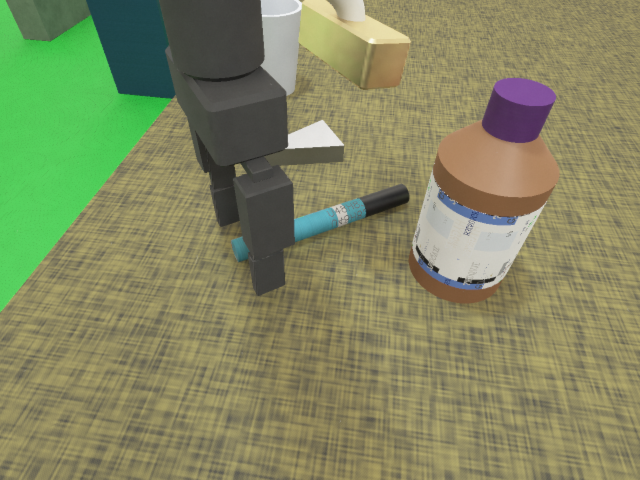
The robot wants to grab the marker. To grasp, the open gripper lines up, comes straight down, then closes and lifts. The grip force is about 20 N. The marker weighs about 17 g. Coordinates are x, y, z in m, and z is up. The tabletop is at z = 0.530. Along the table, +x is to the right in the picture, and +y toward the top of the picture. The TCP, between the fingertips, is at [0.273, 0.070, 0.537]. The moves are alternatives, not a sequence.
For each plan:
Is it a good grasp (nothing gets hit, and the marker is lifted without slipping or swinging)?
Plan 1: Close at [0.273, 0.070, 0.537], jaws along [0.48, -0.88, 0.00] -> Yes.
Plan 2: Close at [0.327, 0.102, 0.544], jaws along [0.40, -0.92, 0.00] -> No.
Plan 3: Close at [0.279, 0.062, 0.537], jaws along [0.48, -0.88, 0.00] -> Yes.
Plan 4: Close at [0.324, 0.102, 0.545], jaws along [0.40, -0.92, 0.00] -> No.
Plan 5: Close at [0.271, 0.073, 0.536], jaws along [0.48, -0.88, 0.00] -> Yes.
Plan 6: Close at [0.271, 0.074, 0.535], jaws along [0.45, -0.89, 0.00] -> Yes.
